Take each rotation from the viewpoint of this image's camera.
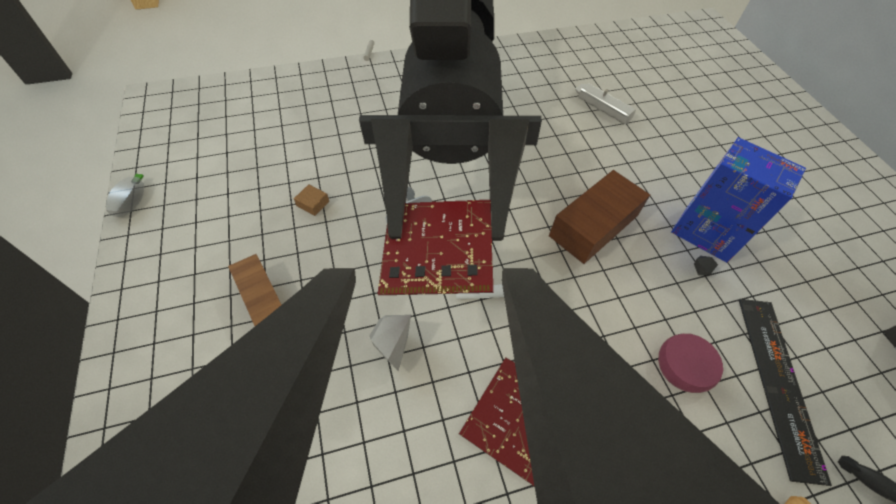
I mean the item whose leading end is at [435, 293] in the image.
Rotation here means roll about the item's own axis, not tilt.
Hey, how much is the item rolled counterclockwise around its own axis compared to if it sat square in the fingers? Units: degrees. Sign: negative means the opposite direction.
4
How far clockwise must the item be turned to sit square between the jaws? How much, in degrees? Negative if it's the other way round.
4
